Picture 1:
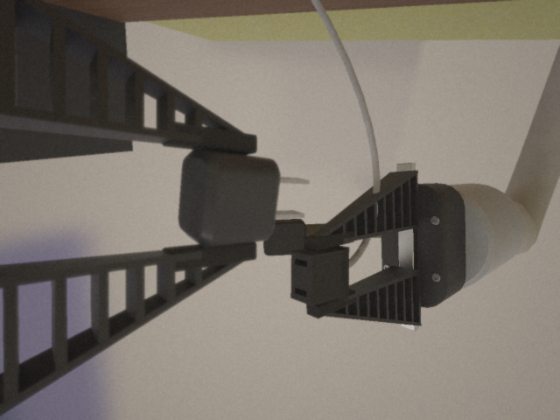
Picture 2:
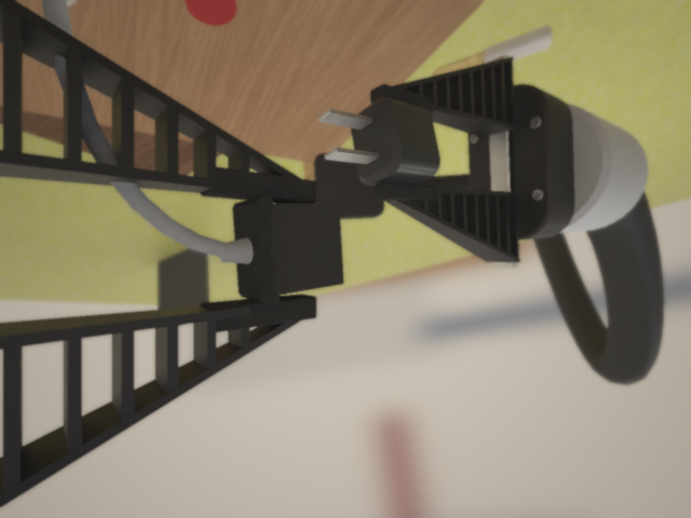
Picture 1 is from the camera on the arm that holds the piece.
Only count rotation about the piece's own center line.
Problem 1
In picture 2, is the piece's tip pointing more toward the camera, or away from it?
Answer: Toward

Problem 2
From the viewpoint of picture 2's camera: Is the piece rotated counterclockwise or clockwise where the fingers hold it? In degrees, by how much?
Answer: Counterclockwise, 11°

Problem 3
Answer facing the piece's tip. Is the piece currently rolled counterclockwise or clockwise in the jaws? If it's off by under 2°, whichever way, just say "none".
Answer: Counterclockwise
